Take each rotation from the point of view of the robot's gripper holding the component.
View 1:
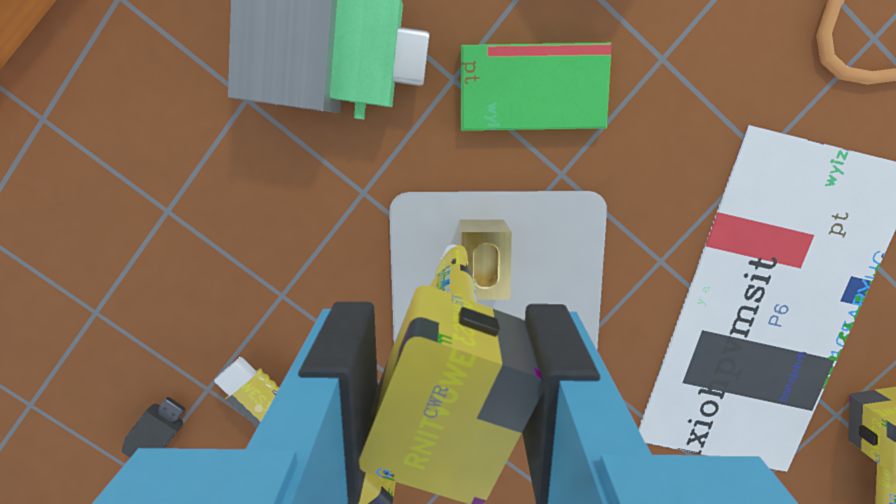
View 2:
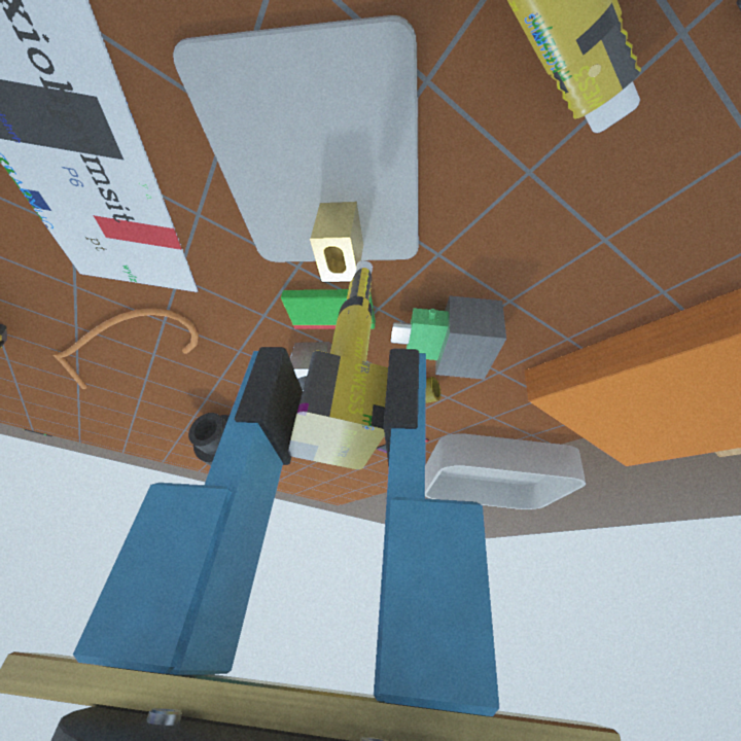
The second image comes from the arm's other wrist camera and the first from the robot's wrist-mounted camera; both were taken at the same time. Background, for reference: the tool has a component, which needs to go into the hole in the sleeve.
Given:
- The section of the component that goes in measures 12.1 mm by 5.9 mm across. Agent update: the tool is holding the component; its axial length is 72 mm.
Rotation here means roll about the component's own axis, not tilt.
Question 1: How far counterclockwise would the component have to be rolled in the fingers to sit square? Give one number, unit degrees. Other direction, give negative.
20

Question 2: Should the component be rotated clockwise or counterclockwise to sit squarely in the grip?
counterclockwise

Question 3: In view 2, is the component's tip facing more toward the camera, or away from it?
away
